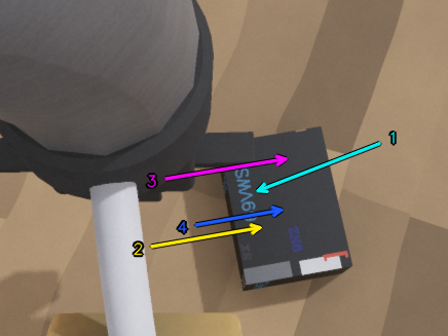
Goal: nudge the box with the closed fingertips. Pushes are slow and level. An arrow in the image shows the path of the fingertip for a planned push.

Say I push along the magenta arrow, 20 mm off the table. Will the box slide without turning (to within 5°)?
No
